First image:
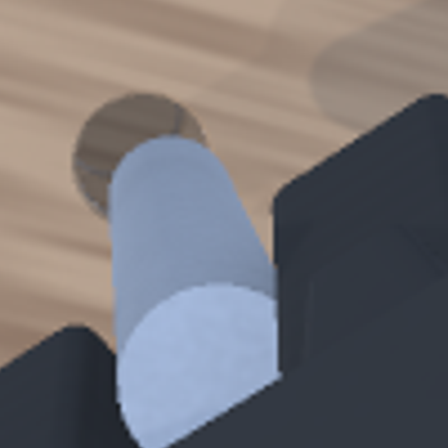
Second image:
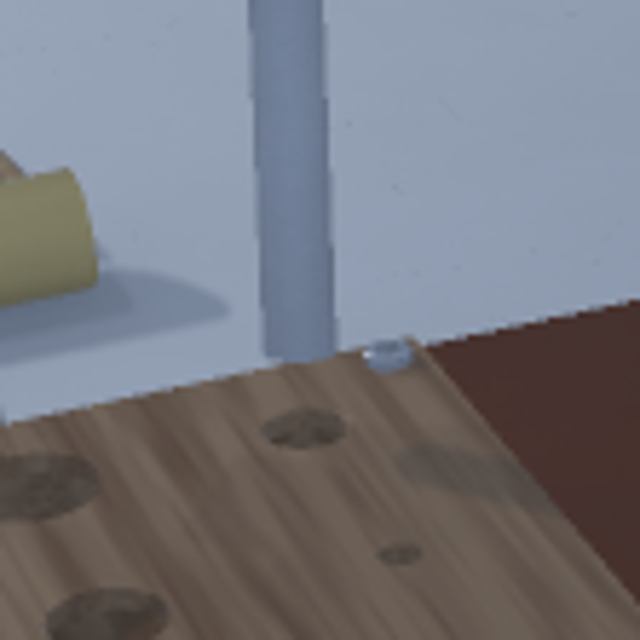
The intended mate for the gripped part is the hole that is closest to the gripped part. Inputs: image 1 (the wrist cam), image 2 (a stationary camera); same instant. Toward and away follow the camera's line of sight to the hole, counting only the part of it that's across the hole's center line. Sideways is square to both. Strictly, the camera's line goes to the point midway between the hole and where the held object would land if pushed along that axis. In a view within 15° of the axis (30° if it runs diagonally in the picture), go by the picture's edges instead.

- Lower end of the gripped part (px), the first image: [170, 198]
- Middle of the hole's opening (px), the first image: [143, 161]
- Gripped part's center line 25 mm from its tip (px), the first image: [182, 245]
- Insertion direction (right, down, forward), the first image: [-0.17, -0.33, 0.93]
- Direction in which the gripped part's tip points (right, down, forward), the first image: [-0.06, -0.20, 0.98]
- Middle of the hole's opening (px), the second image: [305, 427]
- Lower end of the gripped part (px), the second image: [299, 352]
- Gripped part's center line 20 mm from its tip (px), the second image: [293, 202]
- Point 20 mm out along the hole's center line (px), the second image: [291, 288]
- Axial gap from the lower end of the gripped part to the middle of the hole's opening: 11 mm
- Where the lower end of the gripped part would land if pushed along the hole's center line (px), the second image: [307, 429]
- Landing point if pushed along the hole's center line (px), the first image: [150, 162]

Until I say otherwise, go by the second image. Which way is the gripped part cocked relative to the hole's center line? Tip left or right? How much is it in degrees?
3.4° left

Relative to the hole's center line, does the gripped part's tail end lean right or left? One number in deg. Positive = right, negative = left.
3.4

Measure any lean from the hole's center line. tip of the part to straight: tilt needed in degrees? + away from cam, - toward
+10.2°

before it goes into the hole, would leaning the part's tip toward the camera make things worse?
yes

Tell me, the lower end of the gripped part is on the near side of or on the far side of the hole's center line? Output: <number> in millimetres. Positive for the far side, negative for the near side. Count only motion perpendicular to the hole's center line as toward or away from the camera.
-1
